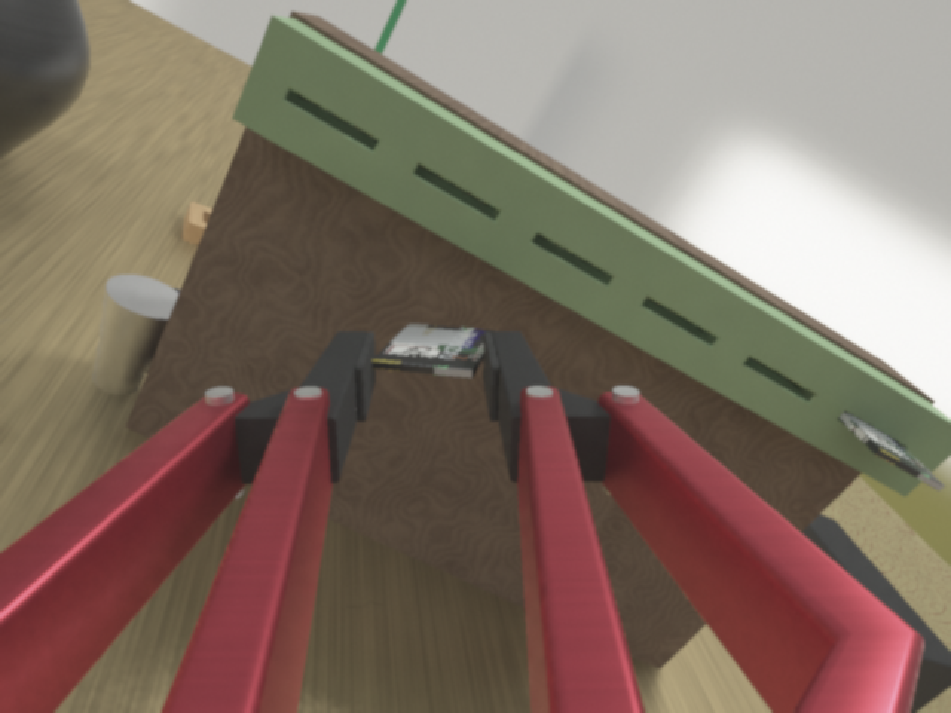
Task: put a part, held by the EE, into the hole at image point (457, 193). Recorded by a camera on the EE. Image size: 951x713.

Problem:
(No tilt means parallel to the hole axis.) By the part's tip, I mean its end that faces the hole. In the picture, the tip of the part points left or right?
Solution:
right
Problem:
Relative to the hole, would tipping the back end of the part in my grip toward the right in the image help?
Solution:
Yes
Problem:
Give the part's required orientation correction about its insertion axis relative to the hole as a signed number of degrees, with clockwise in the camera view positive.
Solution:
29°
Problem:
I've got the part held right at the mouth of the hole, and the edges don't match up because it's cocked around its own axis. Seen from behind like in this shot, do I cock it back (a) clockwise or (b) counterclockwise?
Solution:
a
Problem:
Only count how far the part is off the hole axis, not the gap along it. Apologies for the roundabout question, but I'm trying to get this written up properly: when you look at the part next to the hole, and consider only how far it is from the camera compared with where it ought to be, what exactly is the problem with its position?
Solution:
It's too far from the camera
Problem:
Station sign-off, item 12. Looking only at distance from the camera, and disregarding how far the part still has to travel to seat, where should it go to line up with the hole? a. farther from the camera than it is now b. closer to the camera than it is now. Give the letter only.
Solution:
b
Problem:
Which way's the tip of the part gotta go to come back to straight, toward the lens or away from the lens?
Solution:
Toward
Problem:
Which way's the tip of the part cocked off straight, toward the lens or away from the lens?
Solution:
Away
